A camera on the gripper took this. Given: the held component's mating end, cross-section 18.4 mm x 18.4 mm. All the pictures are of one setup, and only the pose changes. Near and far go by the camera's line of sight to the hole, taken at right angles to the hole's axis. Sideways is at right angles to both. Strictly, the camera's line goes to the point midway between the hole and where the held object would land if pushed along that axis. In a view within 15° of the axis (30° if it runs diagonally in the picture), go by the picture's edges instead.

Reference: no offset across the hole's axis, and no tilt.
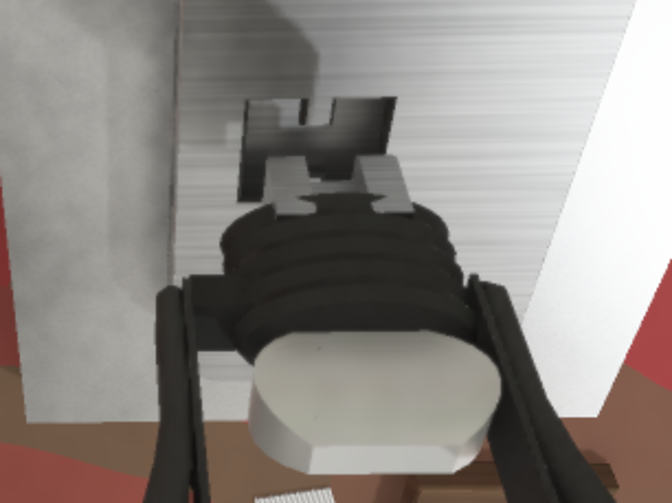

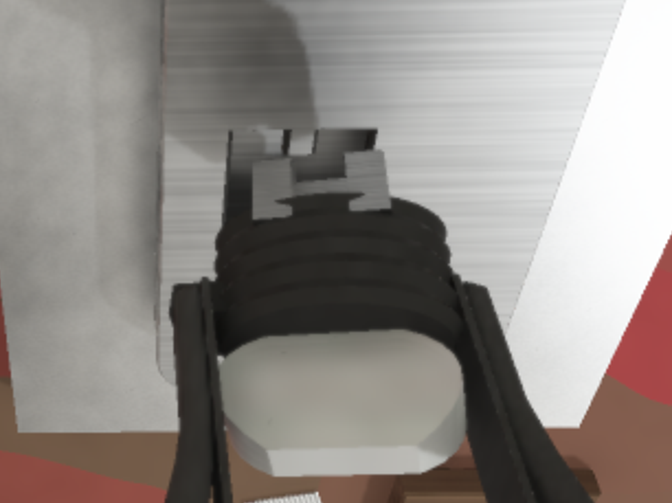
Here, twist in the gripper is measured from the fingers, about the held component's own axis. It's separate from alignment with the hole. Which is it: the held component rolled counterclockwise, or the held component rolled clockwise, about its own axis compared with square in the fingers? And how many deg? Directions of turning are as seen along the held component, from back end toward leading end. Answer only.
13° counterclockwise
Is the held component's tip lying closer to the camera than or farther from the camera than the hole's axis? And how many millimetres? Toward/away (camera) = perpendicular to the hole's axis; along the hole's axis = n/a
5.3 mm closer
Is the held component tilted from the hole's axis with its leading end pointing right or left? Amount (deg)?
6° right
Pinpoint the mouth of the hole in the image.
(296, 180)

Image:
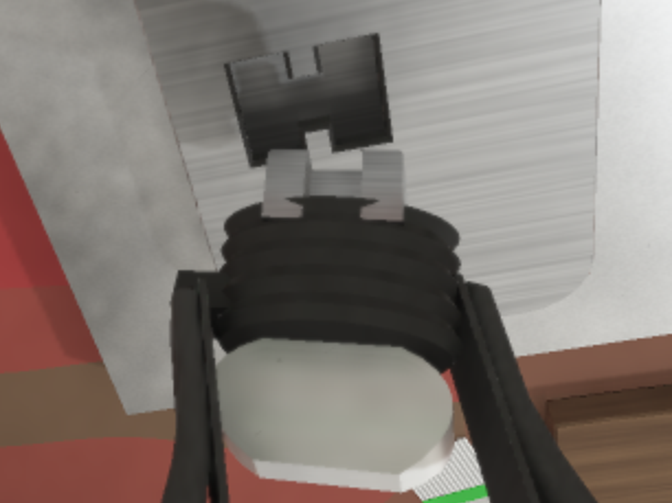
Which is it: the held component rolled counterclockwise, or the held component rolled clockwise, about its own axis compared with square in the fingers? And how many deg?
14° counterclockwise
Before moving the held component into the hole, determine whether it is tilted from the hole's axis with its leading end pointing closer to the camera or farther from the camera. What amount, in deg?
8° closer
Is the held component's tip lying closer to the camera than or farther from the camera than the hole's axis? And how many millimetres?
5.8 mm farther
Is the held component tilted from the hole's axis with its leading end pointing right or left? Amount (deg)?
14° right
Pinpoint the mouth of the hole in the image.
(310, 104)

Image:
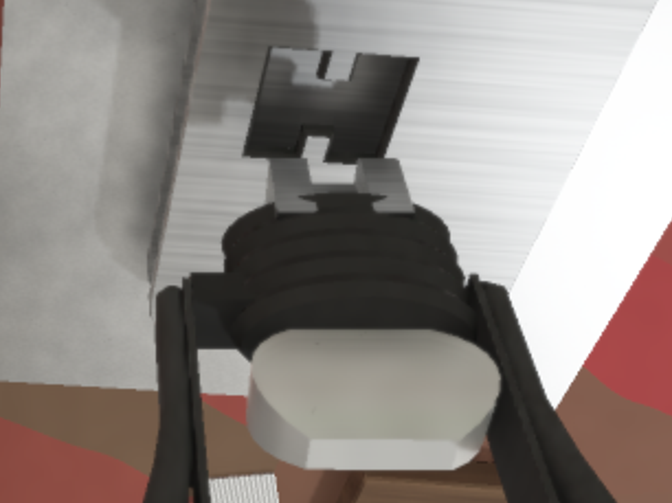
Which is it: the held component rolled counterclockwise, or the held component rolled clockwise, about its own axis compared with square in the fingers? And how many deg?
0°
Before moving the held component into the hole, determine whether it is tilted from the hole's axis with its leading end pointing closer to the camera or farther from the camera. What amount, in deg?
2° farther
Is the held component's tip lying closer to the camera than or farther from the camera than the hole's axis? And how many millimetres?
7.3 mm farther
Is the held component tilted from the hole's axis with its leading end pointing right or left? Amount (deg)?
0°
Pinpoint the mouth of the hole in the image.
(327, 109)

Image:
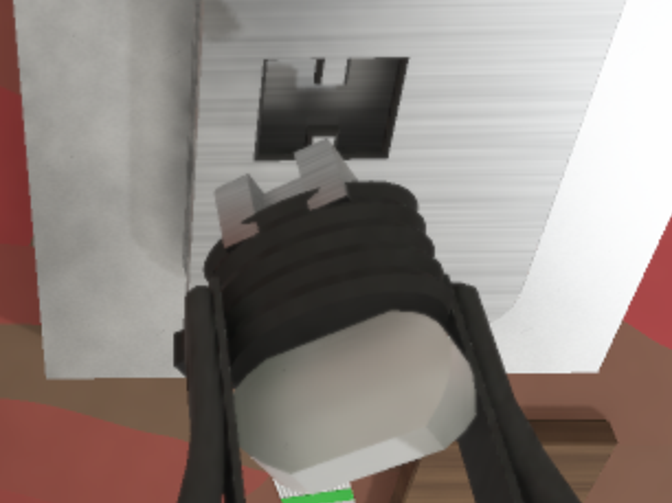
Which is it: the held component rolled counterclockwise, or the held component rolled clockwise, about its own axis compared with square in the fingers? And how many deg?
31° counterclockwise
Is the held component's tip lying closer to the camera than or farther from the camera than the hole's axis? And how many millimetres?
2.3 mm closer
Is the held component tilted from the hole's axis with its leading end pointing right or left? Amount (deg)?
3° left
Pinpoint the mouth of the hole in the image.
(328, 111)

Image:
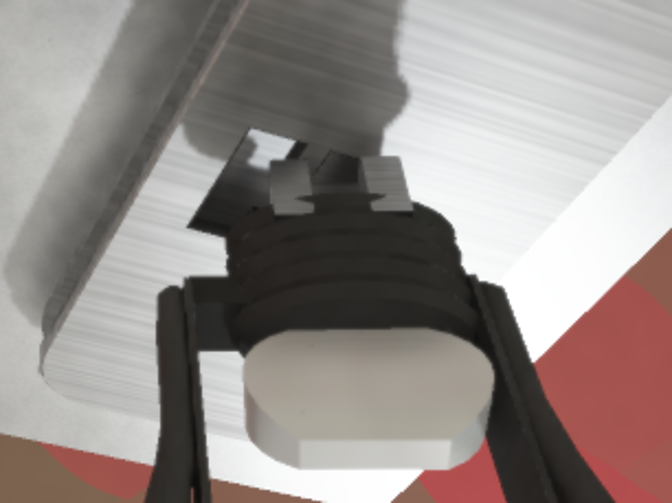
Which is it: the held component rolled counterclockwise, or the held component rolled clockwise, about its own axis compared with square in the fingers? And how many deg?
5° counterclockwise
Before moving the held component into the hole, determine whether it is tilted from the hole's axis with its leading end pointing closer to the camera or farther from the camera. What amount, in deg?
2° farther
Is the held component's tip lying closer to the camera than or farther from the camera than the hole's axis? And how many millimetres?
0.0 mm
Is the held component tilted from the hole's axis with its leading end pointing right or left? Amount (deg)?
3° right
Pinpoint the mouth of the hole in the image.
(283, 198)

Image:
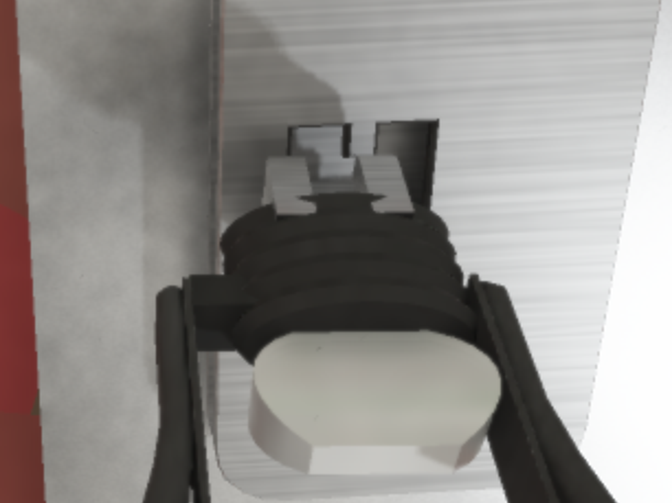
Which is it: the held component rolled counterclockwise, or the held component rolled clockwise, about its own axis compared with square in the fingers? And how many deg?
0°
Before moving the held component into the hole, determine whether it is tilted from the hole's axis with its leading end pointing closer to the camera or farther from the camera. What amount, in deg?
13° closer
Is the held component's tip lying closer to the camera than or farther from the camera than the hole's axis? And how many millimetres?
3.3 mm closer
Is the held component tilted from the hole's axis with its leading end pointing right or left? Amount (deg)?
10° right
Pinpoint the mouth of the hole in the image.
(359, 189)
